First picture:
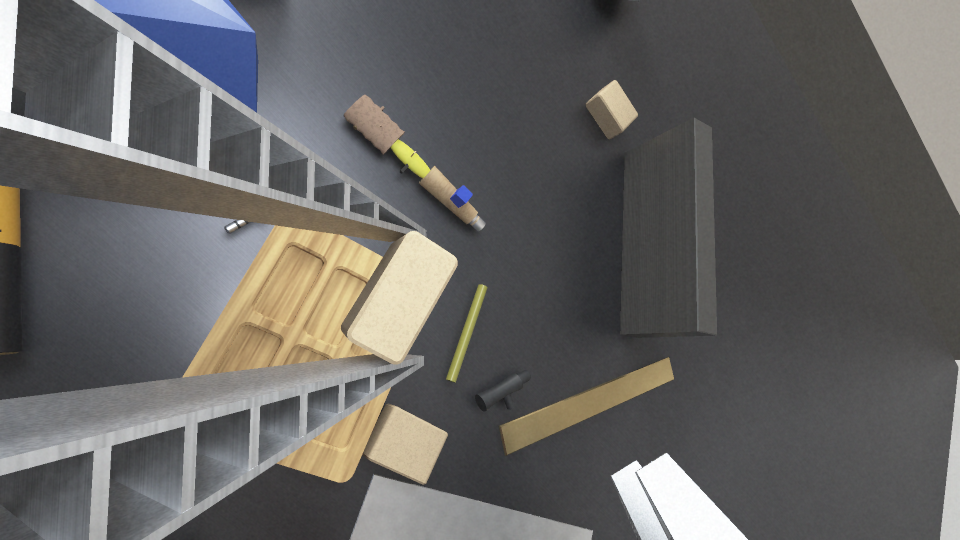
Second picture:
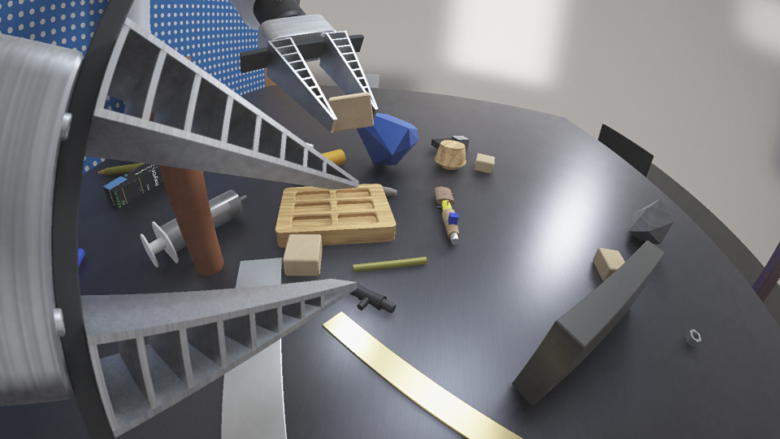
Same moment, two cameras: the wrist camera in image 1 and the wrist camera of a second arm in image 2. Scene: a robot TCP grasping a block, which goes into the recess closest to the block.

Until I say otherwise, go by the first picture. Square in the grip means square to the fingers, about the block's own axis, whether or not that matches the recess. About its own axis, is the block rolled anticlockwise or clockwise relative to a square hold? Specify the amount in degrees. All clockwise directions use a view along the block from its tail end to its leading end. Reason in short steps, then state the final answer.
Across its leading end, its midline runs from [362, 340] to [413, 255]
Square in the fingers, that would run from [387, 346] to [389, 247]
So it's rolled about 30° clockwise
Answer: clockwise, 30°
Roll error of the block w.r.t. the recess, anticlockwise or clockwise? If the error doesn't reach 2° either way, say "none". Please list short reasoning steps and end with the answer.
Across its leading end, its midline runs from [362, 340] to [413, 255]
Matched to the recess, that would run from [366, 341] to [410, 253]
So it's rolled about 4° clockwise
Answer: clockwise
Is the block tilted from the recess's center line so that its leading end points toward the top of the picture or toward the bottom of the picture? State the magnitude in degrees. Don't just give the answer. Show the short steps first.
Leading end at [388, 296]
20 mm back along its center line: [402, 296]
If it were straight, that would be at [413, 288]
The difference has a component of 9.2 px toward the bottom of the picture
At about 4.02 px/mm, that's 9.2 / 4.02 = 2.3 mm
Its tail end leans asin(2.3 / 20) = 7° that way, so its leading end points toward the top of the picture
Answer: up, 7°
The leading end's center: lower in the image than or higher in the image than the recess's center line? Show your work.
Leading end at [388, 296], recess at [338, 306]
Gap along the axis ≈ 67.5 mm
Pushed straight in, it lands at [340, 313]
Its miss has a component of 7.2 px toward the bottom of the picture
Scale that way ≈ 2.35 px/mm
Offset = 7.2 / 2.35 = 3.1 mm
Answer: lower
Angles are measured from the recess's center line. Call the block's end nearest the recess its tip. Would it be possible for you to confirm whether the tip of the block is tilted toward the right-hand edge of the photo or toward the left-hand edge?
It is tilted toward the right-hand edge.
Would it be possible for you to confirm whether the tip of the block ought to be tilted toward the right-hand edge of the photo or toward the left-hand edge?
It ought to be tilted toward the left-hand edge.
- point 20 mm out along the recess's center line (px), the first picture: [349, 301]
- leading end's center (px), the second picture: [353, 127]
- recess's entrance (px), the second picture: [354, 204]
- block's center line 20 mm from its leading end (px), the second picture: [349, 100]
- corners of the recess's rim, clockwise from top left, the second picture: [336, 200], [371, 199], [374, 208], [337, 210]
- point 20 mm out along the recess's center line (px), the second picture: [355, 183]
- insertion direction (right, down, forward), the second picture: [-0.07, 0.84, 0.54]
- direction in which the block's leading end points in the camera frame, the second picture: [0.09, 0.86, 0.51]
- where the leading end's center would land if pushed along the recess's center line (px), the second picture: [352, 205]
